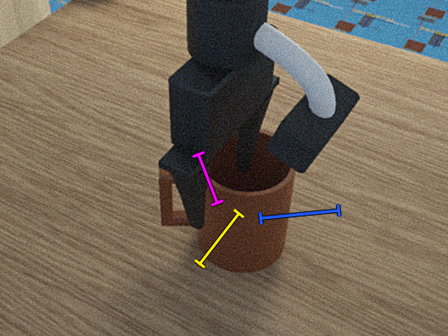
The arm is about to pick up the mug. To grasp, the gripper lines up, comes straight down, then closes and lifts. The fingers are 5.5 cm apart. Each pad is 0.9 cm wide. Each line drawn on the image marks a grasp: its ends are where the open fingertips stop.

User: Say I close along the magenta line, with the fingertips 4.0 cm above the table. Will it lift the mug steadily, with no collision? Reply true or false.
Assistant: true
